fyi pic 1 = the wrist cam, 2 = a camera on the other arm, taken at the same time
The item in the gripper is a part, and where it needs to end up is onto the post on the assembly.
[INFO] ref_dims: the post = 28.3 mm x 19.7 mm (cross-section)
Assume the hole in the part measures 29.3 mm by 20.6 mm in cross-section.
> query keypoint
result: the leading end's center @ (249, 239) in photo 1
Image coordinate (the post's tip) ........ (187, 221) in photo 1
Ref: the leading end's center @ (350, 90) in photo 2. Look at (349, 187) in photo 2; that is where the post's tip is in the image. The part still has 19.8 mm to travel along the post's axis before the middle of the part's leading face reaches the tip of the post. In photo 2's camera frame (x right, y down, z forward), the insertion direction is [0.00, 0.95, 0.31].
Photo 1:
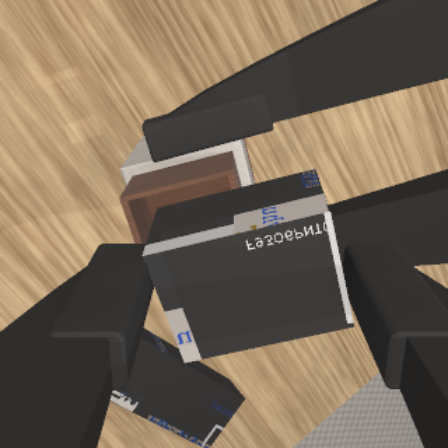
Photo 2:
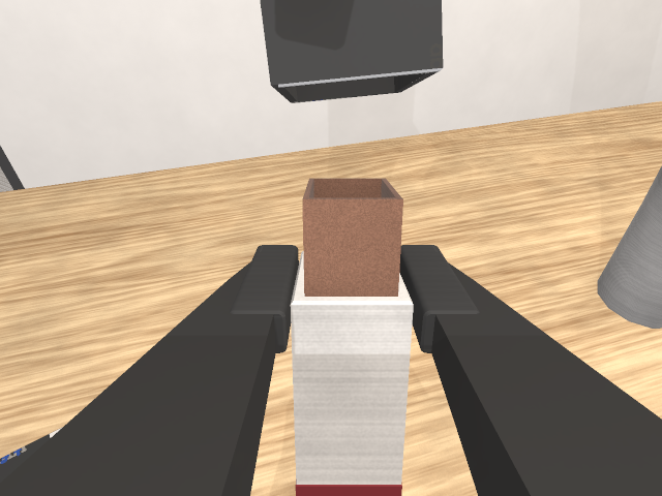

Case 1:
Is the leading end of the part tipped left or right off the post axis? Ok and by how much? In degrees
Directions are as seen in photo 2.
6° right
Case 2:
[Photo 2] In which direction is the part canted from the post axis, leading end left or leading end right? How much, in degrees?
6° right
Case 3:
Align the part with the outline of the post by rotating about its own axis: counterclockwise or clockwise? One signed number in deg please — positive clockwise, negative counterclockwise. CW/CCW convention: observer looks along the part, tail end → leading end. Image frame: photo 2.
+1
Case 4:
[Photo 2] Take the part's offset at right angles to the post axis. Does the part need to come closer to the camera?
No.
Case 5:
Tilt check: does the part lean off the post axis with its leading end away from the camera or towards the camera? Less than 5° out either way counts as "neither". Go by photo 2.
neither
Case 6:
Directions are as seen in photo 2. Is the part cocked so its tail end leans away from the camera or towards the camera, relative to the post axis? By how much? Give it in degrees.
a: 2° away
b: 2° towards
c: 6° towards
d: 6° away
a
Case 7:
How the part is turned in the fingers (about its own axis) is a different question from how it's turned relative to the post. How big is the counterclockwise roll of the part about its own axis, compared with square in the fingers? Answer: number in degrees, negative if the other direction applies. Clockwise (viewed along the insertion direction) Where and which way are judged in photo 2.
+16
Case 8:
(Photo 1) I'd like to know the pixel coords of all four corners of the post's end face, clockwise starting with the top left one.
(119, 198), (233, 169), (252, 244), (144, 270)
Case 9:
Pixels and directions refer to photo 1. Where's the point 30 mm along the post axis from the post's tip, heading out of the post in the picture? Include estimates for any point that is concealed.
(177, 272)
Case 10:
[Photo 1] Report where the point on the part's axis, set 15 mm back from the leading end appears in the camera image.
(251, 276)
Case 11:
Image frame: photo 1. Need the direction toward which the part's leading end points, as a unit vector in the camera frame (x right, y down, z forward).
[0.00, -0.48, 0.88]
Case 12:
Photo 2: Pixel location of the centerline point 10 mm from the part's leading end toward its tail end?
(345, 28)
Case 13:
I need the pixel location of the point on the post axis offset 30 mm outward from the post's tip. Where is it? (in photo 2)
(351, 41)
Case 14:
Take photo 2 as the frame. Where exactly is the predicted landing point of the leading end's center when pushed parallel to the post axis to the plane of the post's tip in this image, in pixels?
(348, 200)
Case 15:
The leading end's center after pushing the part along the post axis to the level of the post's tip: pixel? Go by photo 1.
(246, 210)
